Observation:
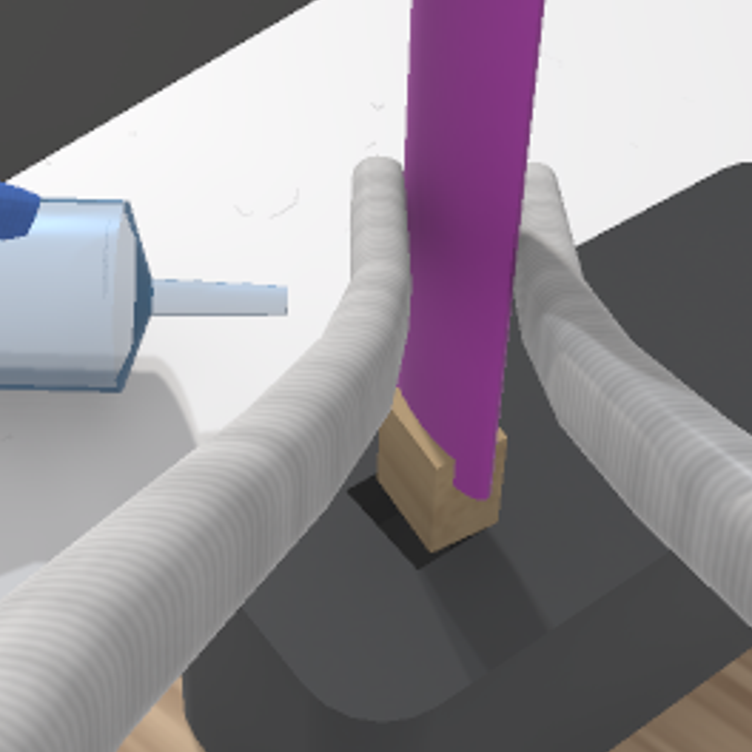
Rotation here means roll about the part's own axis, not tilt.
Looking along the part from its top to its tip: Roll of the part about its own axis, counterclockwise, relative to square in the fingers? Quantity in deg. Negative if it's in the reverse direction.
30

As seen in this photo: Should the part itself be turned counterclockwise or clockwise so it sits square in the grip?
Clockwise
